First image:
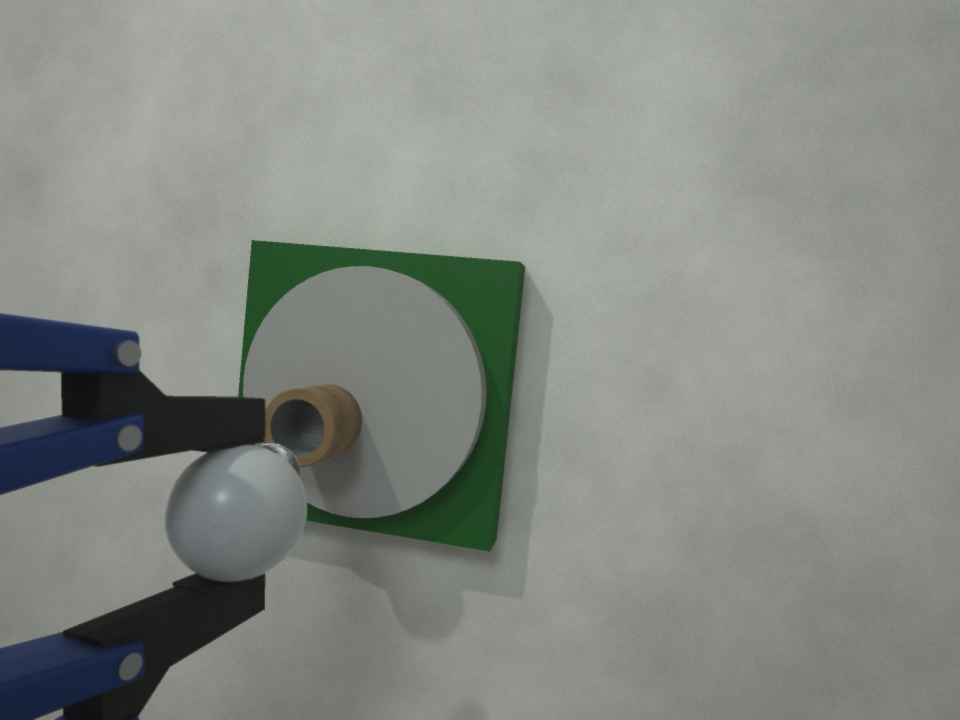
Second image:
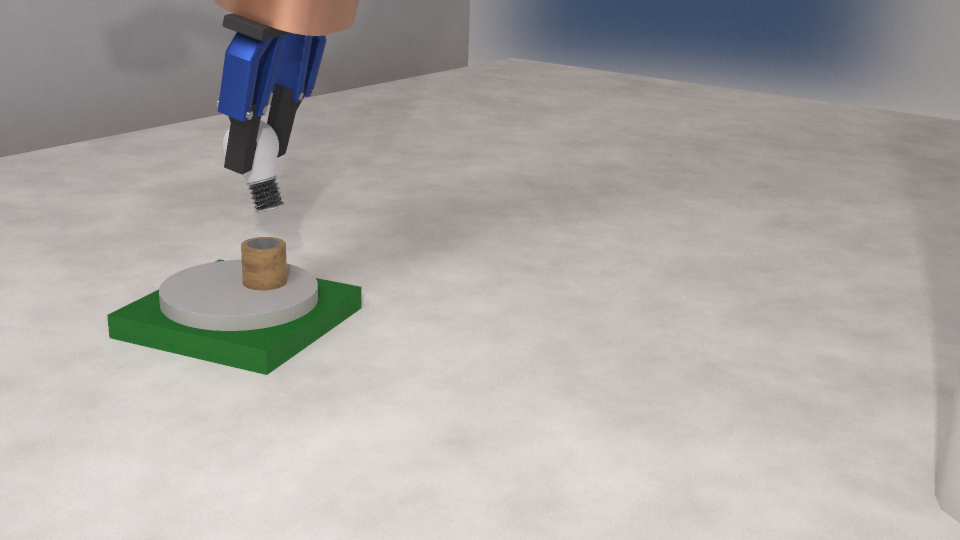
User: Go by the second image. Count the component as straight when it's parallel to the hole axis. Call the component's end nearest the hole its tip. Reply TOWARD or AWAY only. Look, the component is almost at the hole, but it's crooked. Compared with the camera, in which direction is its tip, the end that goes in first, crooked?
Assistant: TOWARD
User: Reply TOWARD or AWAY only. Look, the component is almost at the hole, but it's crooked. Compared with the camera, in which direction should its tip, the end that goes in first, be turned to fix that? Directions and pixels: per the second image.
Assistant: AWAY
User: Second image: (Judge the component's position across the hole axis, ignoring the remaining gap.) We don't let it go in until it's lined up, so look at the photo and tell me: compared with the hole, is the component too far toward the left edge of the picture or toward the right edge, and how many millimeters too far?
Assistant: Toward the right edge, 4.2 mm
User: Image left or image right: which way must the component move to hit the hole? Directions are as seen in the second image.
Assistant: Image left
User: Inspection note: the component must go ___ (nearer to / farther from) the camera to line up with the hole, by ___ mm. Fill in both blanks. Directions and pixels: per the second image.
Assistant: Nearer to, 9.1 mm
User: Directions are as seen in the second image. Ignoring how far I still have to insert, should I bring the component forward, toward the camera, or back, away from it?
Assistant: I should bring it forward.
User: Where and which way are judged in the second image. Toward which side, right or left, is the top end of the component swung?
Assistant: left
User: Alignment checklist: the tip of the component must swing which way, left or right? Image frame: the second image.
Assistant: left
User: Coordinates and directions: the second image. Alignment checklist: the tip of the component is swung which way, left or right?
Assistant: right
